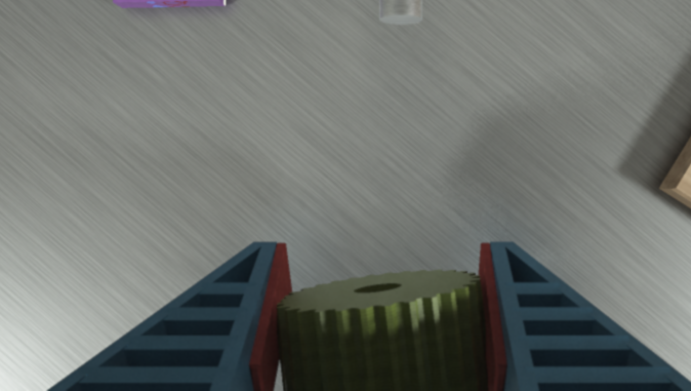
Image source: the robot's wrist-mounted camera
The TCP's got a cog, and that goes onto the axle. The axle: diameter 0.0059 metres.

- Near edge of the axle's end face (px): (401, 14)
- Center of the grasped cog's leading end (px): (377, 288)
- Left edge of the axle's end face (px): (379, 19)
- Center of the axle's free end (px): (401, 19)
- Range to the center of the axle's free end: 9.7 cm
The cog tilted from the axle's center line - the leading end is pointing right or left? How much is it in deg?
7° left
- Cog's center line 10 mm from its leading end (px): (385, 358)
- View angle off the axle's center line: 77°
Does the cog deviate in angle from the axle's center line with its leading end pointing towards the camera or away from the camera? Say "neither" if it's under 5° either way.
neither
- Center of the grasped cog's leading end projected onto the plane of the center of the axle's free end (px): (378, 28)
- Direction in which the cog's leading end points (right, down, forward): [-0.12, -0.99, 0.04]
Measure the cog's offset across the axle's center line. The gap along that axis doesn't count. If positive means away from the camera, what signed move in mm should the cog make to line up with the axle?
-6 mm
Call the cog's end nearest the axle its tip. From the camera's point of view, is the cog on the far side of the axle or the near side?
The far side
